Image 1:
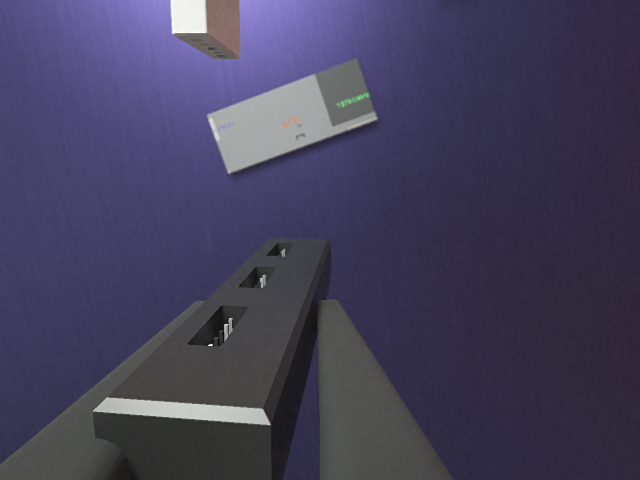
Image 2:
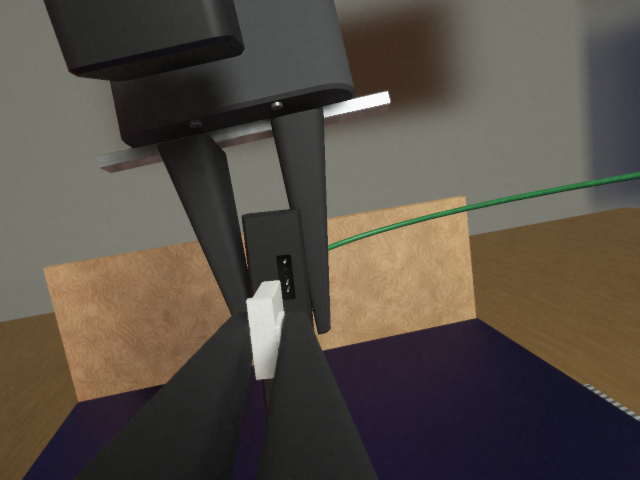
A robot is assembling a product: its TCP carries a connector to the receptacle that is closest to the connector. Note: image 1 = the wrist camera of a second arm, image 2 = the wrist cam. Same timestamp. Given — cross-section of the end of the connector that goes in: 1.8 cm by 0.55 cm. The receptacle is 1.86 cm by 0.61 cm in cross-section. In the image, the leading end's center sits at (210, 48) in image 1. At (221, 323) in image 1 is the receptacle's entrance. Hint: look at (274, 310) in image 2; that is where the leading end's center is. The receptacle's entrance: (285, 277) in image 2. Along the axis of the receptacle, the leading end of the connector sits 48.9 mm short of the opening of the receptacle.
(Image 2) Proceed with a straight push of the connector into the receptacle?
Yes. It's lined up and straight, so guide it straight in.

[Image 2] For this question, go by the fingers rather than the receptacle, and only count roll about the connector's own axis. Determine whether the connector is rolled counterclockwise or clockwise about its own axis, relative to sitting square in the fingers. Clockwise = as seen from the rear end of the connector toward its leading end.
Counterclockwise

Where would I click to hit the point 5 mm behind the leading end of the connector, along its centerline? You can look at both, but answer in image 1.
(209, 16)

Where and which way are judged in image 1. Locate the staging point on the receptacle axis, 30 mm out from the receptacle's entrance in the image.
(215, 163)

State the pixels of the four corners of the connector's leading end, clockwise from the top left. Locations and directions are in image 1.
(171, 35), (207, 34), (241, 59), (212, 59)

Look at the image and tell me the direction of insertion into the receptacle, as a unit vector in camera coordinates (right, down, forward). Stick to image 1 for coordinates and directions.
[-0.01, 0.98, 0.20]

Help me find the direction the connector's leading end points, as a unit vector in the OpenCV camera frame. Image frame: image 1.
[-0.01, 0.98, 0.20]

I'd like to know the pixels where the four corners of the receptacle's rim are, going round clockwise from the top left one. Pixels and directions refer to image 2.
(275, 255), (290, 254), (295, 299), (281, 300)

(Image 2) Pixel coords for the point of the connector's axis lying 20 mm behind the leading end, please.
(266, 333)

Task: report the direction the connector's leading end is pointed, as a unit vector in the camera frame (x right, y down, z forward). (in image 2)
[0.01, -0.10, 0.99]

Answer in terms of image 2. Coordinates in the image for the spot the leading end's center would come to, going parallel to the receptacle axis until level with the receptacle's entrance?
(286, 277)

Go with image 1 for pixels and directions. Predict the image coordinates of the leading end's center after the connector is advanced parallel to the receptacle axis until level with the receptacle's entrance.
(220, 323)
